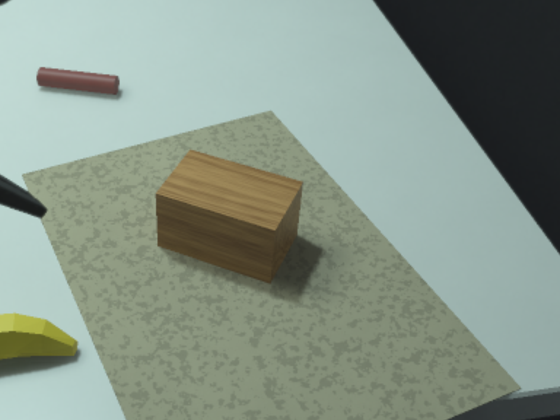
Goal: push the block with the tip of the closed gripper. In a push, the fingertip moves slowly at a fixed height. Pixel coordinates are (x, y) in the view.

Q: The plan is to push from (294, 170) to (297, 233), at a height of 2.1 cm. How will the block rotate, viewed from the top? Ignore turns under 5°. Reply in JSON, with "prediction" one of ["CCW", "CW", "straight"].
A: {"prediction": "CW"}
